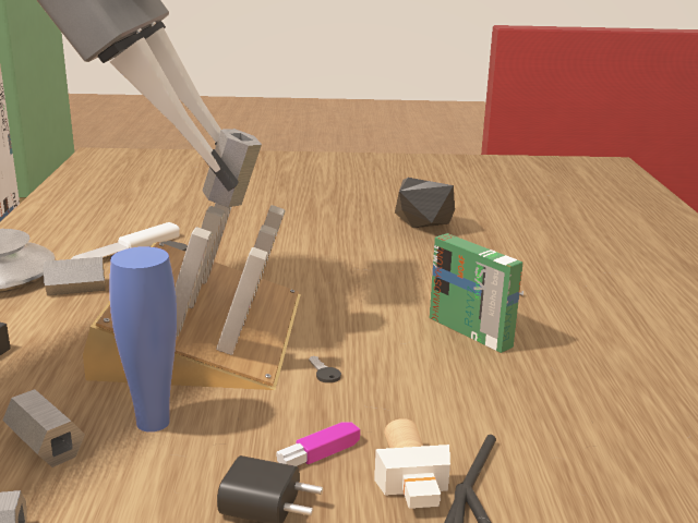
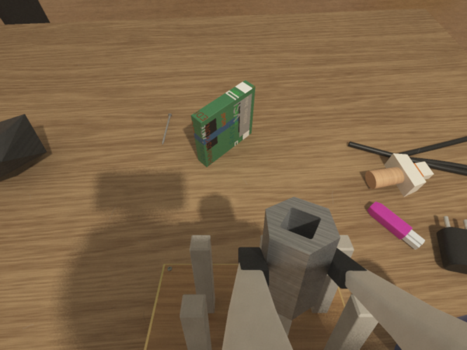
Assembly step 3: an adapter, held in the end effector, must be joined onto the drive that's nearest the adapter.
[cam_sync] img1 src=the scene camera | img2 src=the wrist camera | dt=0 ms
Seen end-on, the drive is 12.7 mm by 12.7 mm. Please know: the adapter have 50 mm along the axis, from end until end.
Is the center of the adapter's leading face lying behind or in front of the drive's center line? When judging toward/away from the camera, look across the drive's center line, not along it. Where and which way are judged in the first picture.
In front

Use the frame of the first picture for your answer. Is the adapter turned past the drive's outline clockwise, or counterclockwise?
clockwise

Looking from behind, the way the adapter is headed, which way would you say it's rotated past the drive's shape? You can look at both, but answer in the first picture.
Clockwise.

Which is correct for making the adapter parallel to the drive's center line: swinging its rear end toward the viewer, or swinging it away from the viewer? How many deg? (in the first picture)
0 degrees

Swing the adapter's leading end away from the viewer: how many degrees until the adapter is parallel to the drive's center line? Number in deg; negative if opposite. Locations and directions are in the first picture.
0

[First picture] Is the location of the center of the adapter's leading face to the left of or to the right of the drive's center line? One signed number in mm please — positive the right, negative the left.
1
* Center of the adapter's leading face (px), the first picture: [221, 198]
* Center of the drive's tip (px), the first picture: [216, 210]
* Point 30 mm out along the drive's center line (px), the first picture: [227, 174]
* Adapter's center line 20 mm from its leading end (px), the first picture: [229, 174]
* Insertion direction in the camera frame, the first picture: [-0.34, 0.86, 0.38]
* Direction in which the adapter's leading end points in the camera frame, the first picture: [-0.34, 0.86, 0.38]
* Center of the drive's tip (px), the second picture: [279, 304]
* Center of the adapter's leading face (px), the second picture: [286, 289]
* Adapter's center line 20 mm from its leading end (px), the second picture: [291, 266]
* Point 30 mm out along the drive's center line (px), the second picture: [286, 271]
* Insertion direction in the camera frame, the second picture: [0.00, 0.79, 0.61]
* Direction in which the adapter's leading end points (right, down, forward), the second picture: [0.00, 0.79, 0.61]
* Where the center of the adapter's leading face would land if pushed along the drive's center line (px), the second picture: [283, 301]
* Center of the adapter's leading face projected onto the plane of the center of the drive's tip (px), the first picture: [217, 211]

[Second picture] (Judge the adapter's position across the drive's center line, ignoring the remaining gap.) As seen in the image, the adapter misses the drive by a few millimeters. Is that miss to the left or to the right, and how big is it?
To the right, 1 mm

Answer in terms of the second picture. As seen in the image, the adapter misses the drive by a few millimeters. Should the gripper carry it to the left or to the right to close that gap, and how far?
To the left, 1 mm
